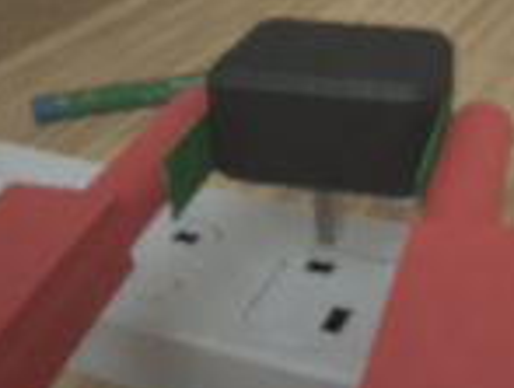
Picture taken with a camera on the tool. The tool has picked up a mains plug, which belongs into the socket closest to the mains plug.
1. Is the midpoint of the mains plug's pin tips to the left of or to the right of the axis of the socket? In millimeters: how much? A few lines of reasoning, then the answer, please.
Bottom at [339, 218], socket at [348, 299]
Gap along the axis ≈ 17.1 mm
Pushed straight in, it lands at [344, 282]
Its miss has a component of 3.6 px left
Scale that way ≈ 4.43 px/mm
Offset = 3.6 / 4.43 = 0.8 mm
Answer: Left, 0.8 mm
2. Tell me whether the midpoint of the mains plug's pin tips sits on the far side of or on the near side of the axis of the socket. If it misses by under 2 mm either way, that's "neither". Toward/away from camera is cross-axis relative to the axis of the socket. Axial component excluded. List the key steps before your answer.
Bottom at [339, 218], socket at [348, 299]
Gap along the axis ≈ 17.1 mm
Pushed straight in, it lands at [344, 282]
Its miss has a component of 17.9 px to the far side
Scale that way ≈ 2.68 px/mm
Offset = 17.9 / 2.68 = 6.7 mm
Answer: Far side
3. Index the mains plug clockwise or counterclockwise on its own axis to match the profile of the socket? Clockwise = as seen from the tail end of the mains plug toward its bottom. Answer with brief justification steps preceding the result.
Across its bottom, its midline runs from [278, 211] to [403, 224]
Matched to the socket, that would run from [281, 207] to [401, 229]
So it's rolled about 8° counterclockwise
Answer: Clockwise
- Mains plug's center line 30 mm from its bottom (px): [334, 89]
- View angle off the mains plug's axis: 58 degrees
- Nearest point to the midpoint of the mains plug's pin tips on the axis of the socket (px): [344, 234]
